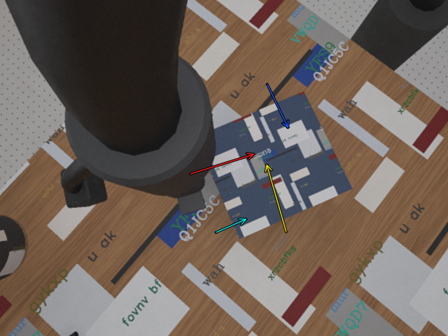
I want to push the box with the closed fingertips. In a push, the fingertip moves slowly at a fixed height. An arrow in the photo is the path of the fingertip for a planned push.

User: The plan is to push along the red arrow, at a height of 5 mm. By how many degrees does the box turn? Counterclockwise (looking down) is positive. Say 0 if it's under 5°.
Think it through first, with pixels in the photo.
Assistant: The push goes from [190, 173] to [253, 154].
In the photo, it goes mostly right.
The center of mass is at [269, 166]. Projected to the push's height, it's at [266, 169].
The push's line passes above the center of mass.
Pushing right, above the center of mass, turns it clockwise.
Answer: -16
